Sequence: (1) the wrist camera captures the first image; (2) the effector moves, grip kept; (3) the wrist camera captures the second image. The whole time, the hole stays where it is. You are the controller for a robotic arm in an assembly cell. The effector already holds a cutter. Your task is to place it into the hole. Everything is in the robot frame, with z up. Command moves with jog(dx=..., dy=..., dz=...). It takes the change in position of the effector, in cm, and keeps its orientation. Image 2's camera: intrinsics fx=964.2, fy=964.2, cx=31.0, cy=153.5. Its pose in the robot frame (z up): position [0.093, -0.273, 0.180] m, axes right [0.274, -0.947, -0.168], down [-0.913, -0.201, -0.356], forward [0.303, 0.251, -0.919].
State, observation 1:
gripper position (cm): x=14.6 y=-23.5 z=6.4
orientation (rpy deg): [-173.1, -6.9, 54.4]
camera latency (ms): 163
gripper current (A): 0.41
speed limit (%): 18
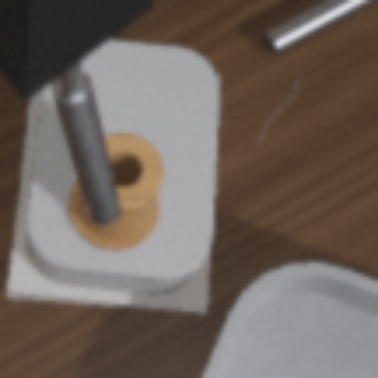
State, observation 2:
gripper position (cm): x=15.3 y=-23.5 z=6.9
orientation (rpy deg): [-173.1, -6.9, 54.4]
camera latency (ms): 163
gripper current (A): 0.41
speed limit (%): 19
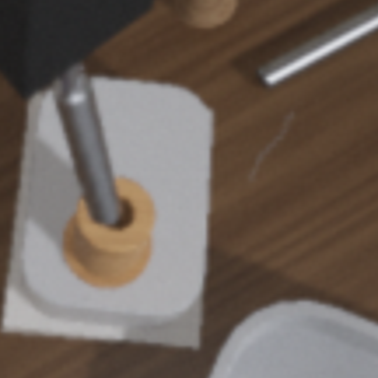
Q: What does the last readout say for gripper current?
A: 0.41 A
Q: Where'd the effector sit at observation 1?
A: x=14.6 y=-23.5 z=6.4
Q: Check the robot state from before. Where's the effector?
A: x=15.3 y=-23.5 z=6.9
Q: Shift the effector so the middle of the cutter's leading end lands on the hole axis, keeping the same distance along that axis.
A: jog(dx=0.3, dy=-0.2, dz=0.0)
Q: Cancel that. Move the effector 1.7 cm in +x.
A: jog(dx=1.7, dy=0.0, dz=0.0)
